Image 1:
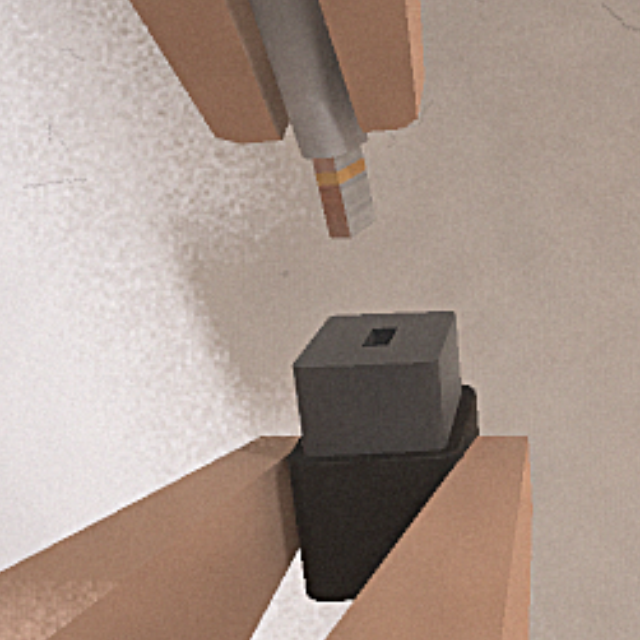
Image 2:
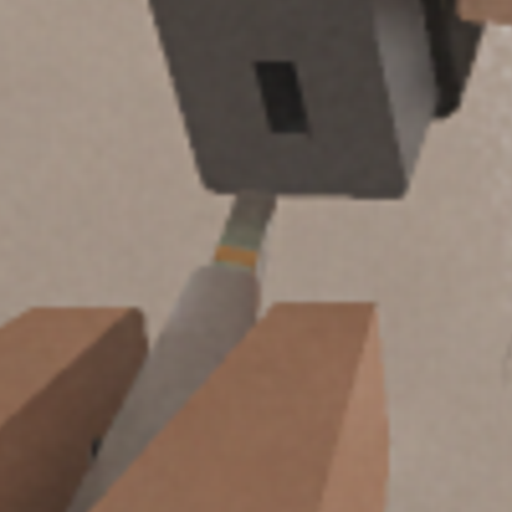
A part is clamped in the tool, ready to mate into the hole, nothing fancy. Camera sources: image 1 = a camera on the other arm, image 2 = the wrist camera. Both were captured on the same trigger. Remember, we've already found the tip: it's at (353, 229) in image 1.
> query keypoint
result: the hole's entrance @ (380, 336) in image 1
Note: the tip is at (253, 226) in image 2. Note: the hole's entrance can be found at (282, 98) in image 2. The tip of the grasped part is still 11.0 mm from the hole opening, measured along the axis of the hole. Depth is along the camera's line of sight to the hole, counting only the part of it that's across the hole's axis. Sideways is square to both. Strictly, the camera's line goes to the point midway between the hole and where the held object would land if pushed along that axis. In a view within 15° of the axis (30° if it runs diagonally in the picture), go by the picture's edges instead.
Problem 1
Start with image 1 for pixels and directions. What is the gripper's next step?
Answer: Tilt the part's back end 5.5 degrees right and 4.3 degrees away from the camera, pivoting on its tip. Turn it 16.2 degrees counterclockwise, as seen from its back end. Shift the part 1 mm right. Then push it straight in.

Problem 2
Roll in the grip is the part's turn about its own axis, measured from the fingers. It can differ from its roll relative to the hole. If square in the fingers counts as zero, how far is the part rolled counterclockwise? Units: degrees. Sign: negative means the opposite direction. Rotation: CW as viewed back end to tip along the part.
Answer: -16.1

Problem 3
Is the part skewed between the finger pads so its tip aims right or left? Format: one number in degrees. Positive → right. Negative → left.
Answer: 0.0

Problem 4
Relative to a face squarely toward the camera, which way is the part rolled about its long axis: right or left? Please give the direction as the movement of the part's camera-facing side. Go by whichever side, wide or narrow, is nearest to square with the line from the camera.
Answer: left

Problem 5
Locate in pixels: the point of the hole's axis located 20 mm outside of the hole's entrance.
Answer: (358, 135)

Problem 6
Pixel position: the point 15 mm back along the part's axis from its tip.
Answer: (319, 72)

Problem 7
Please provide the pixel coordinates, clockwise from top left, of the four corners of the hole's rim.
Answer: (372, 328), (397, 327), (388, 345), (361, 346)

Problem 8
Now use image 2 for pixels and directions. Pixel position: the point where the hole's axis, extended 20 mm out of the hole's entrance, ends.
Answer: (179, 341)

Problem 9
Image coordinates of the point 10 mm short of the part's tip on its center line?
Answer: (211, 345)

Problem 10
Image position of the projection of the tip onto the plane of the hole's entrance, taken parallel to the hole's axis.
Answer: (305, 99)

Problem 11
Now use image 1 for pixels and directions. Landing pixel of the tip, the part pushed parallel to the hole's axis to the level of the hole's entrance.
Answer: (365, 337)
